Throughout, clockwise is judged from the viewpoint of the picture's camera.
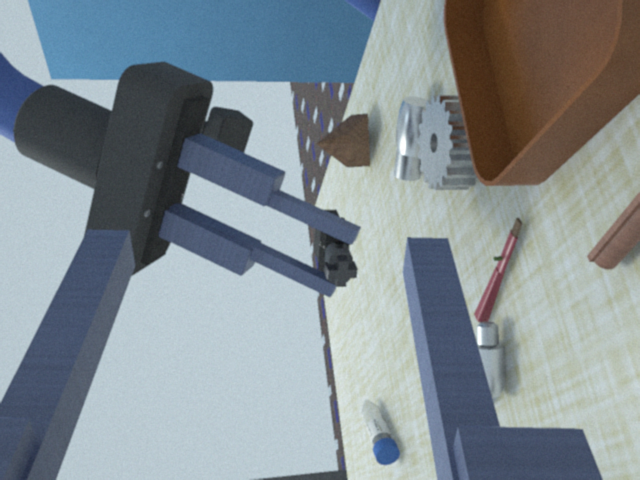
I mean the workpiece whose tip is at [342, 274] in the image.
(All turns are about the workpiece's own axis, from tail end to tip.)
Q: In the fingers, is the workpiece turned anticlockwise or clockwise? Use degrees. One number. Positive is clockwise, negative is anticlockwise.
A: -16
